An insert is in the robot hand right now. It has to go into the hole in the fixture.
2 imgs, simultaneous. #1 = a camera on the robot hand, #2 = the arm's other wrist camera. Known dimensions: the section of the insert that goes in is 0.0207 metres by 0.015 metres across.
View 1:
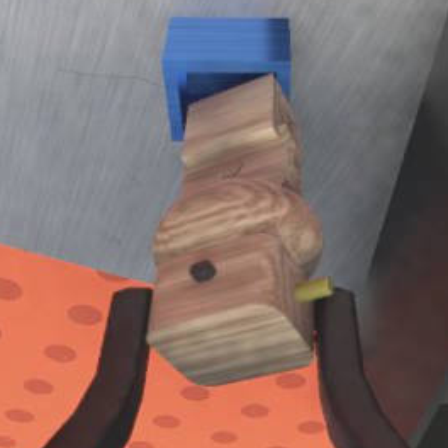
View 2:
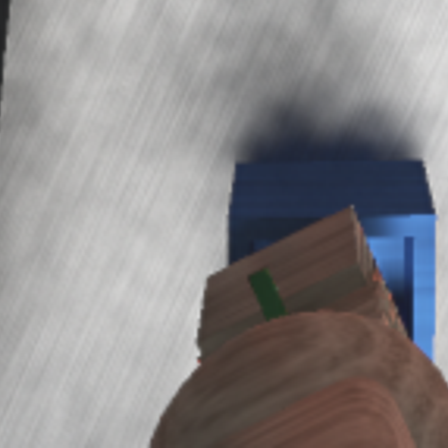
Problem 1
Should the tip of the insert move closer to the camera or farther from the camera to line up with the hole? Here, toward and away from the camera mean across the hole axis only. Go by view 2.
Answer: Farther

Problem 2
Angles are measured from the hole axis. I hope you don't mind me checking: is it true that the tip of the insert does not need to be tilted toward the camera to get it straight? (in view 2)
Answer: No

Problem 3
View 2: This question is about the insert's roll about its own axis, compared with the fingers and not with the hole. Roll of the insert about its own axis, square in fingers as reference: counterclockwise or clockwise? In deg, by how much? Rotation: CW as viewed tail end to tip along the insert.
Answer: Counterclockwise, 25°

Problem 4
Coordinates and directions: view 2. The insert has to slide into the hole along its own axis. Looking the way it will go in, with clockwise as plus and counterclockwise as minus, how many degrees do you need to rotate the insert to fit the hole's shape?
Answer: +25°

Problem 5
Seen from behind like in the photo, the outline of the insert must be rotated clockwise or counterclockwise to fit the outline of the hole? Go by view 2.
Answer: clockwise
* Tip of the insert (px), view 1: (245, 112)
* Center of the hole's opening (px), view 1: (228, 103)
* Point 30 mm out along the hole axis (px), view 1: (221, 195)
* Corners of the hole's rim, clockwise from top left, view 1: (176, 72), (277, 72), (276, 132), (182, 131)
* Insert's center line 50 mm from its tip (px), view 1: (235, 292)
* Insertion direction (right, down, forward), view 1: [0.01, -0.73, 0.68]
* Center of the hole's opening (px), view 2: (331, 300)
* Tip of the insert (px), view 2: (302, 290)
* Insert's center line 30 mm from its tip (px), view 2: (304, 419)
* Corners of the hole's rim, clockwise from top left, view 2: (249, 240), (414, 237), (412, 359), (247, 364)
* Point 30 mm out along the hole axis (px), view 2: (336, 444)
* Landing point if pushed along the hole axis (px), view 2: (302, 287)
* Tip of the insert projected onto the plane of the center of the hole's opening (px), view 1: (245, 110)
